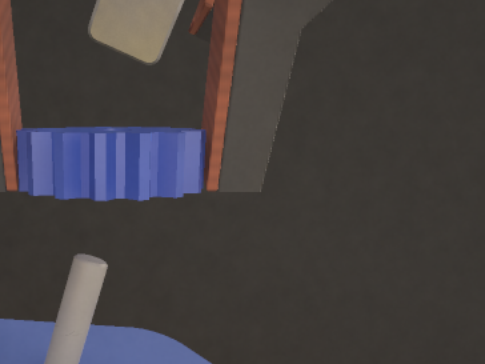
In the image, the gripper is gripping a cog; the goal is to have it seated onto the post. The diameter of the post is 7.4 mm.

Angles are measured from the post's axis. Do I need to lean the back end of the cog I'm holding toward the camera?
No.
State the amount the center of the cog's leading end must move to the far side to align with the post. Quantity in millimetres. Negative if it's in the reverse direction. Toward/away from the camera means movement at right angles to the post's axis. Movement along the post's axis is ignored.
-1.4
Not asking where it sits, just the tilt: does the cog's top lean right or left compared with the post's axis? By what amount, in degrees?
left, 16°
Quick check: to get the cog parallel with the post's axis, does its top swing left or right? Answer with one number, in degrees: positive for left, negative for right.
-16
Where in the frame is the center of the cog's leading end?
[111, 188]
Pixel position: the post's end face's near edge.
[90, 261]
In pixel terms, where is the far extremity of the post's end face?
[92, 256]
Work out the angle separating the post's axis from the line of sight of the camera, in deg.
79°
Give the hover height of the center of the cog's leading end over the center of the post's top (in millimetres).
15.0 mm
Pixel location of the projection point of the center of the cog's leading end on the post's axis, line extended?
[112, 189]
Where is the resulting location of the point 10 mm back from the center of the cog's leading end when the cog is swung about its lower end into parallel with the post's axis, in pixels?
[125, 139]
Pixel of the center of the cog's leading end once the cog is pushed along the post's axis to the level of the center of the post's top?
[90, 257]
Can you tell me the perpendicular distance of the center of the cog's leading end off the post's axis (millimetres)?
1.4 mm
